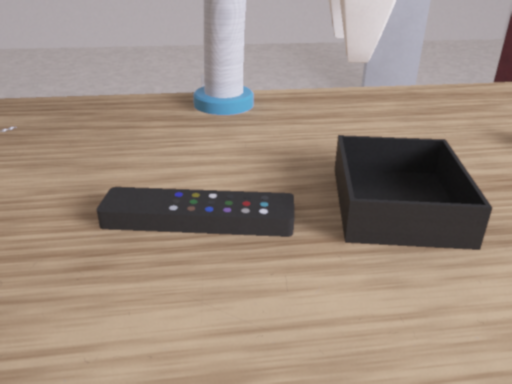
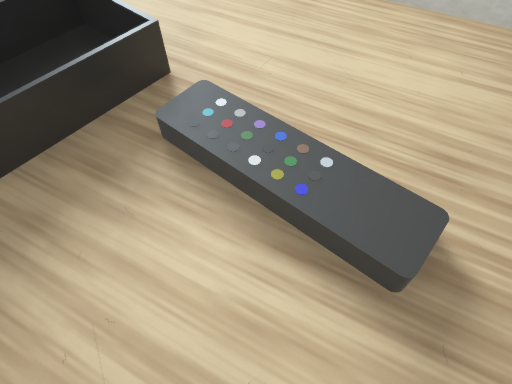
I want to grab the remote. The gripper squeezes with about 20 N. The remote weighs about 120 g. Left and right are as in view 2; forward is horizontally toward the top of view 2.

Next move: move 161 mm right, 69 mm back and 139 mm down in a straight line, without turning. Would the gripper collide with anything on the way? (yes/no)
no
